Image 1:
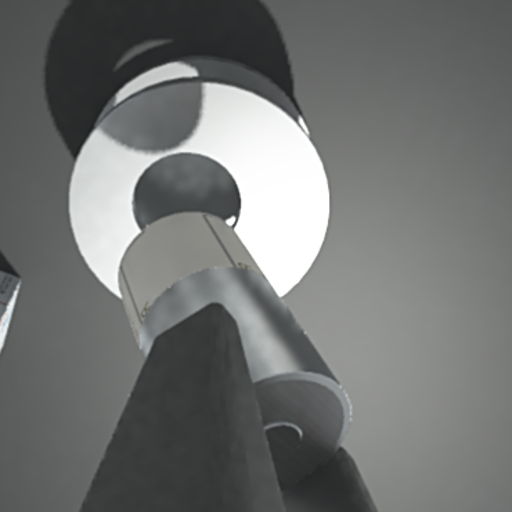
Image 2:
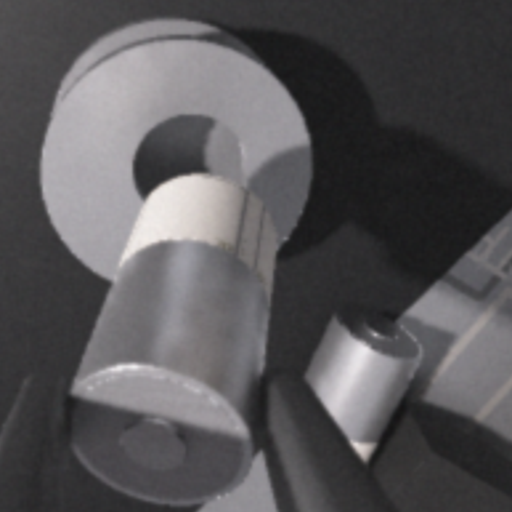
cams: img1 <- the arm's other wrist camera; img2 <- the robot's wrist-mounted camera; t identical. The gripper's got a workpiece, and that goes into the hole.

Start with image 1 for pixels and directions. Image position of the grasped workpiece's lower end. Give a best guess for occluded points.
[182, 270]

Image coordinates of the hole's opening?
[186, 205]

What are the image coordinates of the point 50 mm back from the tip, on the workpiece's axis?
[250, 403]

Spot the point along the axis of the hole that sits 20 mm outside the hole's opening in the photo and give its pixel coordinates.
[184, 231]

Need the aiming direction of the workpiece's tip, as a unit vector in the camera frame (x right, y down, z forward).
[-0.32, -0.41, 0.86]

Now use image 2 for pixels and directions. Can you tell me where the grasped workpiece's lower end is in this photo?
[206, 234]

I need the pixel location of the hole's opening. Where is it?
[189, 169]

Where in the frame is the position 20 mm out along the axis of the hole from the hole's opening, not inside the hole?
[196, 195]

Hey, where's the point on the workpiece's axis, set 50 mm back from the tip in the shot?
[167, 392]

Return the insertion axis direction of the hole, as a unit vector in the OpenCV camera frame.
[-0.03, -0.32, 0.95]

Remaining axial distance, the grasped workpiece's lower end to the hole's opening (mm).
43.7 mm

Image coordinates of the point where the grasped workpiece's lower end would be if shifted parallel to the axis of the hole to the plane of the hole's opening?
[188, 169]

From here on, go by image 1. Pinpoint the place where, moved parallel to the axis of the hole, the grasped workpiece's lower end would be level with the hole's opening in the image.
[187, 205]

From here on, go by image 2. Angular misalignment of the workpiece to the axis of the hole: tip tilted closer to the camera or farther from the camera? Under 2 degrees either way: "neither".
Closer

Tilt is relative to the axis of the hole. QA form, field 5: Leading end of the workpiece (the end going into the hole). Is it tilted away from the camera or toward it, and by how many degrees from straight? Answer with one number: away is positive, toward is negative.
-6.0°

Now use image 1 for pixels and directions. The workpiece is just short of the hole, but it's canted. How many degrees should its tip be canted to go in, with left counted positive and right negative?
-17.3°
